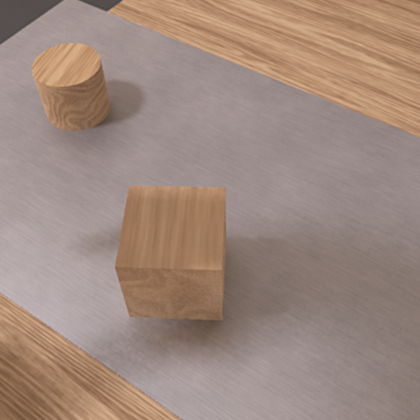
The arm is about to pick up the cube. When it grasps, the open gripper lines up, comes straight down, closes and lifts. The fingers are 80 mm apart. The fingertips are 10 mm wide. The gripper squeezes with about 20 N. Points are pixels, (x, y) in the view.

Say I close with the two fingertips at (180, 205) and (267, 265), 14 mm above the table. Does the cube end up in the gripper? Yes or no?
No
